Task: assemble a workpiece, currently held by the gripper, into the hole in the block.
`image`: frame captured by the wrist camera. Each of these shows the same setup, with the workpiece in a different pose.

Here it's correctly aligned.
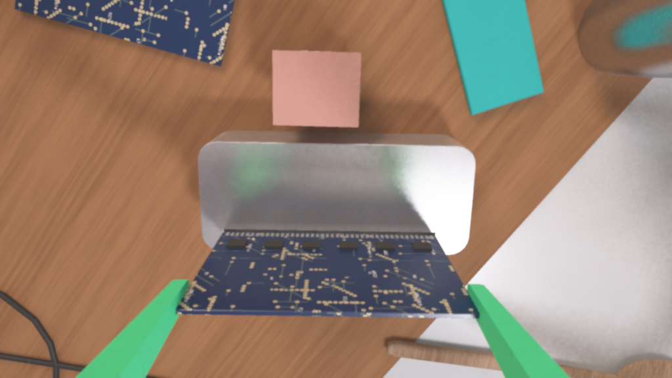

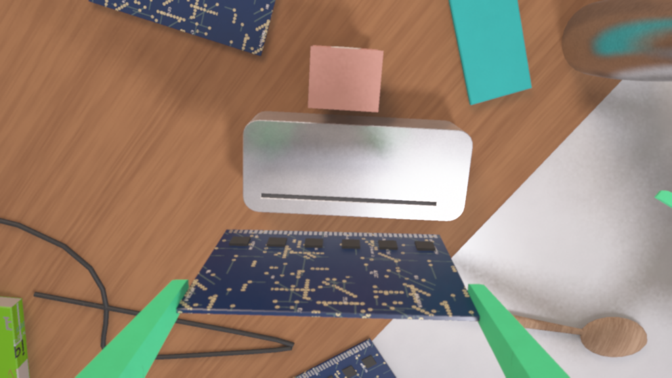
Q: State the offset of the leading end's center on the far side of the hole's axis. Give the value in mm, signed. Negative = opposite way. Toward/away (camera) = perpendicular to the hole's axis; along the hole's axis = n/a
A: -1.4
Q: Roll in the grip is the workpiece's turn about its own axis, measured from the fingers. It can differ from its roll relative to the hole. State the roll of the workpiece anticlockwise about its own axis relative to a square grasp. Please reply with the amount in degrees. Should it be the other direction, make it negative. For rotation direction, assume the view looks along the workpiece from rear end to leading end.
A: 0
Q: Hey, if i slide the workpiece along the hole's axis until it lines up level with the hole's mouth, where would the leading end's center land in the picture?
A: (332,198)

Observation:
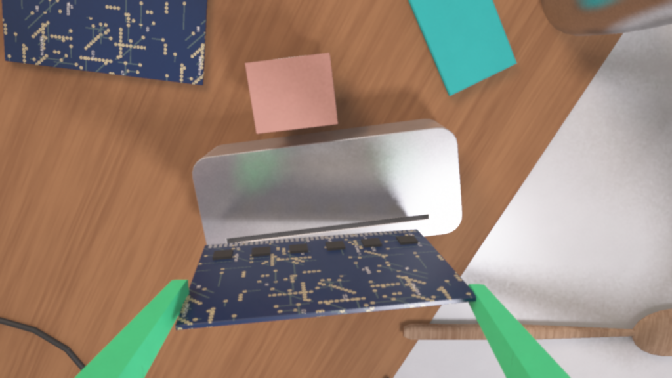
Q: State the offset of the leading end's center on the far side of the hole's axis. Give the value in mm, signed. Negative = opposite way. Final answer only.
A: 0.5
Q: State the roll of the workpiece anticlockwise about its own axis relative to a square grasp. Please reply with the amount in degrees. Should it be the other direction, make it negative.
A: 3
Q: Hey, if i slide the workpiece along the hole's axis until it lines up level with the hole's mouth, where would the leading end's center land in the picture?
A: (314,229)

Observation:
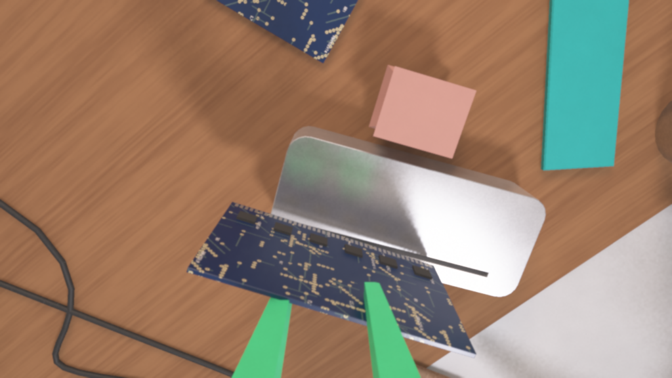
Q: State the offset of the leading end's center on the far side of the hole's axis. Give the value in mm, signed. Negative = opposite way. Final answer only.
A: -12.1
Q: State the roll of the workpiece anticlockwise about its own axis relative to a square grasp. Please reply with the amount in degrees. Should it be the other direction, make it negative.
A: -18
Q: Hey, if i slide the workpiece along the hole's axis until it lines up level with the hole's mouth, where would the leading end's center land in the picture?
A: (334,231)

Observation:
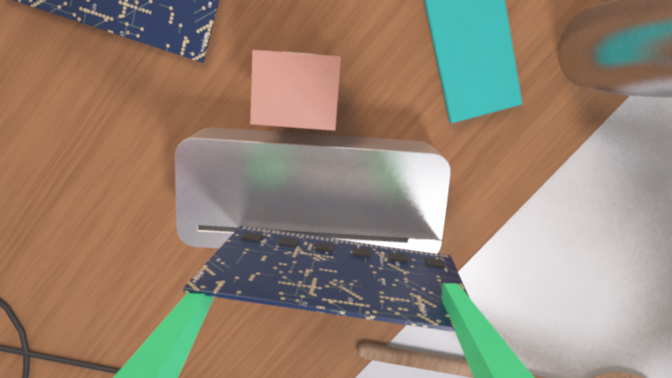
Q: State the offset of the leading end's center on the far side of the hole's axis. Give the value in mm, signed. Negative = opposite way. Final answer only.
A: 1.0
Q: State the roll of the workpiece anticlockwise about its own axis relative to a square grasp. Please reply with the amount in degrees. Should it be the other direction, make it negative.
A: -6
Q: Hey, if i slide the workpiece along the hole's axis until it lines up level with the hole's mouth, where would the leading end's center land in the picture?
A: (343,238)

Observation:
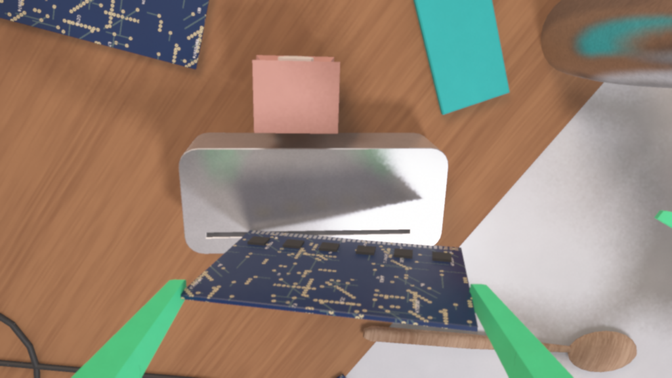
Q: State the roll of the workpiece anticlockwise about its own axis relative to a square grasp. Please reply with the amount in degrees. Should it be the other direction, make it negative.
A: 0
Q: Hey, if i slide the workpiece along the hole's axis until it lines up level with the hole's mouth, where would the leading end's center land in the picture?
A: (348,228)

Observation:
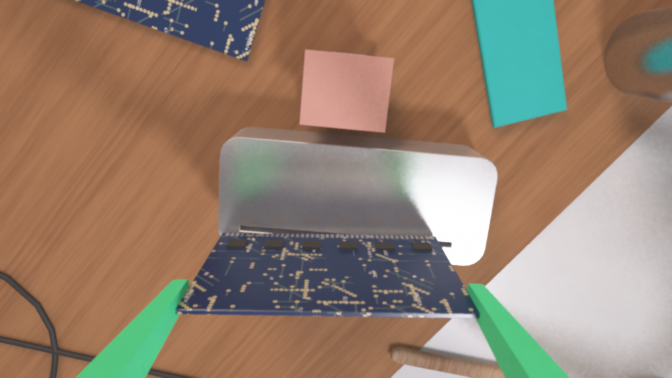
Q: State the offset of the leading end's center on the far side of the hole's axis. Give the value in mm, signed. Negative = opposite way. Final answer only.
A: -1.0
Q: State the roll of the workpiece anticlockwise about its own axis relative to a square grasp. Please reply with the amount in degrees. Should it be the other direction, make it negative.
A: 0
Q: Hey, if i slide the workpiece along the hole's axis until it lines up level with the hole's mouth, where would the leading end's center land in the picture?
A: (329,234)

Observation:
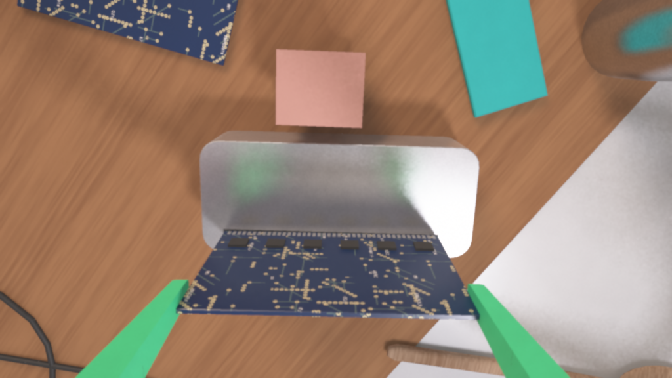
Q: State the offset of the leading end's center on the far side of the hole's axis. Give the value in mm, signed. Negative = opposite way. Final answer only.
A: -0.3
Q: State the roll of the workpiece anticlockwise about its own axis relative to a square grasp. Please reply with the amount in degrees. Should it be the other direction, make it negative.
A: 0
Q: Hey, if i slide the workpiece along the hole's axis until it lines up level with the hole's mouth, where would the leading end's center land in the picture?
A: (331,234)
